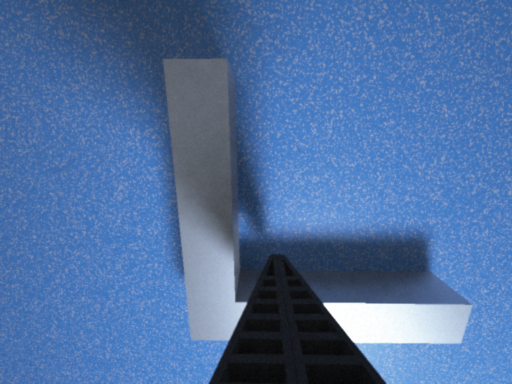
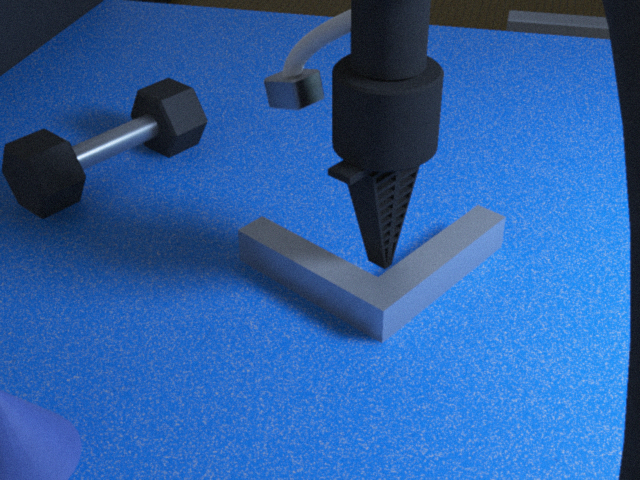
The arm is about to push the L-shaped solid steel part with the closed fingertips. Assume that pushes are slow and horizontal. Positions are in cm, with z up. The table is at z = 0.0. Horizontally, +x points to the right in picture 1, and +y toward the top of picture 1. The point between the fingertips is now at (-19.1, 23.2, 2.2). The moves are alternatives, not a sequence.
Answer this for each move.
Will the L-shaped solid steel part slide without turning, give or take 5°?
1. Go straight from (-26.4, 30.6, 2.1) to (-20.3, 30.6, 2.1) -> No
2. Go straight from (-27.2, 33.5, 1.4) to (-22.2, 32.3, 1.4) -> No
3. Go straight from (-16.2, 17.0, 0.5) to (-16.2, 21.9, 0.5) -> No
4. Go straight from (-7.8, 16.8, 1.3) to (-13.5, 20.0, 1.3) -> No
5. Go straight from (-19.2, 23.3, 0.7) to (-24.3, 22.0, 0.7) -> Yes
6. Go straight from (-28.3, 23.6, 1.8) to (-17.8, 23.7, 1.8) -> Yes
